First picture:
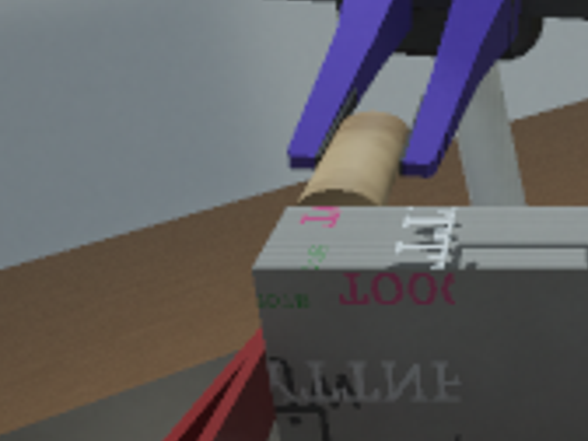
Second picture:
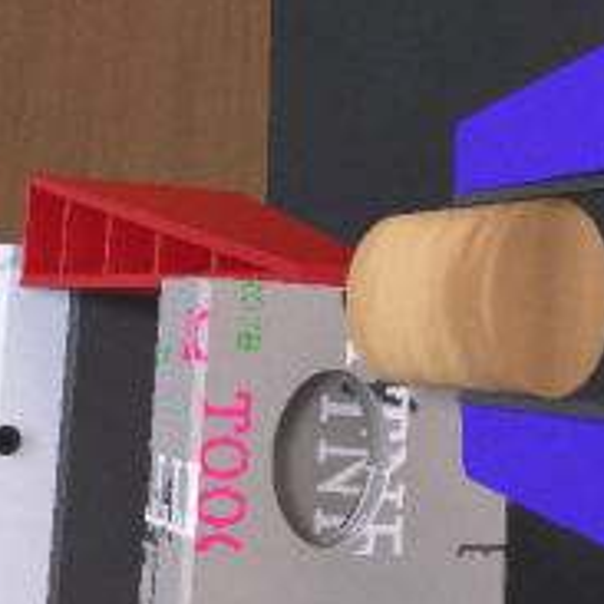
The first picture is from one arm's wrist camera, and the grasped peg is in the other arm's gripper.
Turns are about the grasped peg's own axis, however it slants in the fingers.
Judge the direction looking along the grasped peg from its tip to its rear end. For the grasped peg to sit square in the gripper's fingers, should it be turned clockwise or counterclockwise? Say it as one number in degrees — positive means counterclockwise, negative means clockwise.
-4

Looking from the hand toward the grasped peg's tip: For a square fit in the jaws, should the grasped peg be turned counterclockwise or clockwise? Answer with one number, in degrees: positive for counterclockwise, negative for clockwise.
+4

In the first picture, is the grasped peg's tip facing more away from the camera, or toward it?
toward

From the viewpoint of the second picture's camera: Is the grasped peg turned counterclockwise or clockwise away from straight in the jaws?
clockwise

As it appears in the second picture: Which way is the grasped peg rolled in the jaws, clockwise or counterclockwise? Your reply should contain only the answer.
clockwise

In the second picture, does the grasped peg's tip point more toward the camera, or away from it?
away
